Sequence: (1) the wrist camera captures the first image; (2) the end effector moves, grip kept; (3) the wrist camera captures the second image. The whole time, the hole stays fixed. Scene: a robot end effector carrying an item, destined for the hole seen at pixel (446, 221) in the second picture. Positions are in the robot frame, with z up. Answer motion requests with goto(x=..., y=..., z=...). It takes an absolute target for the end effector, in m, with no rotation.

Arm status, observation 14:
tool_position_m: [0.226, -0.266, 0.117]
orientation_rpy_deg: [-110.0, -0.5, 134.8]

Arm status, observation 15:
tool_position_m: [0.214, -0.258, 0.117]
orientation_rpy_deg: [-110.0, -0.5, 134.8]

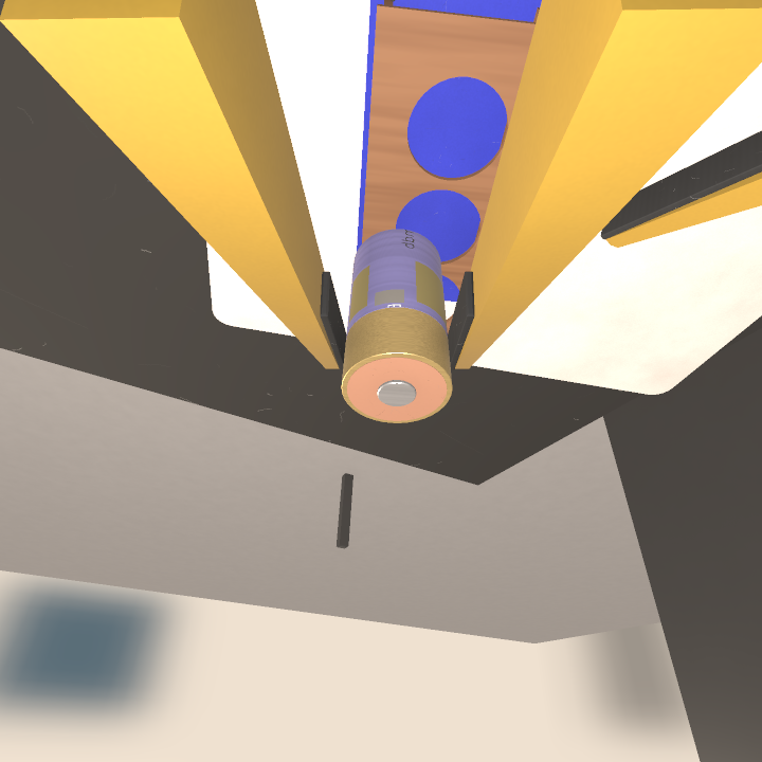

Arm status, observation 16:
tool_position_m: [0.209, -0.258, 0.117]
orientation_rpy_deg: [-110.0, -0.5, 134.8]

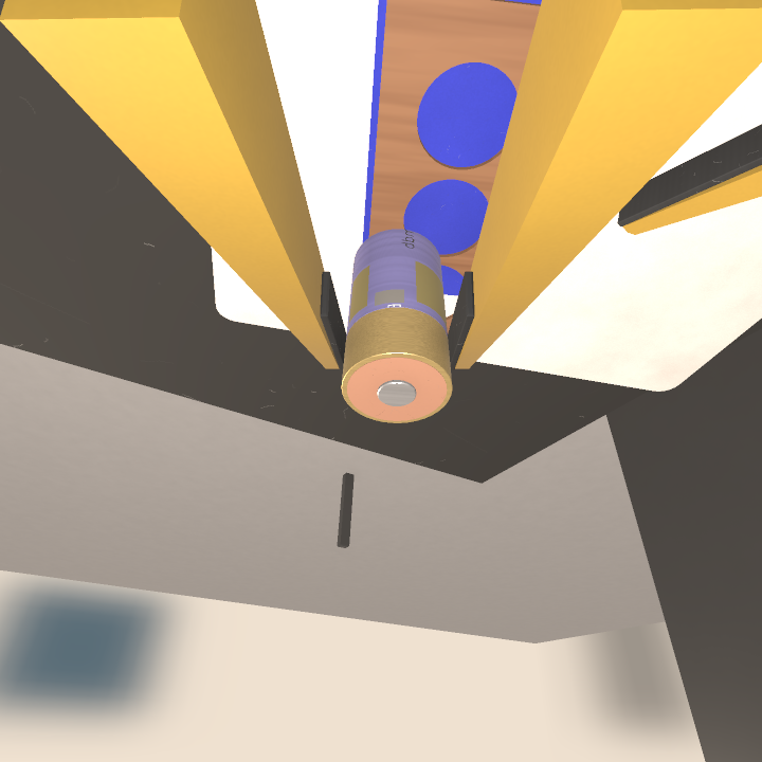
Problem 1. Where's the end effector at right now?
[0.209, -0.258, 0.117]

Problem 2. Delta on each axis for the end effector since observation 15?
[-0.005, 0.000, 0.000]

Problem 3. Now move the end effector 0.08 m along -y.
goto(x=0.209, y=-0.338, z=0.117)
